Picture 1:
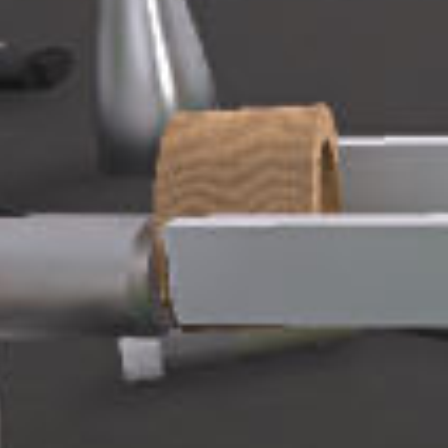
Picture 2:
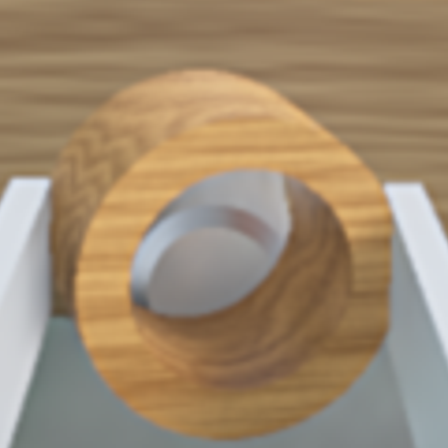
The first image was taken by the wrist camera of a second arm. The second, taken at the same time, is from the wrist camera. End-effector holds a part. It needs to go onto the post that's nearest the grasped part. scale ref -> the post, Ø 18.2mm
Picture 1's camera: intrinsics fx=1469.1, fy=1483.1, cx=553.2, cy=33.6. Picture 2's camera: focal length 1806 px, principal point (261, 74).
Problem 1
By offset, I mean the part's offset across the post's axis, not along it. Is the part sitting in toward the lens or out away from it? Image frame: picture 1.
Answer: in

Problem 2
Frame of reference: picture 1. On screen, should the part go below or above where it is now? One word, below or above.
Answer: below

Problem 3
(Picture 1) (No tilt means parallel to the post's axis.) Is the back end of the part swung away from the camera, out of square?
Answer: Yes

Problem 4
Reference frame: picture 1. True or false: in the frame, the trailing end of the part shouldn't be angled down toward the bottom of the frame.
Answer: False

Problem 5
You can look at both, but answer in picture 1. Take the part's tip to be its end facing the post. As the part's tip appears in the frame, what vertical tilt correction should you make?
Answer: Tip tilted up
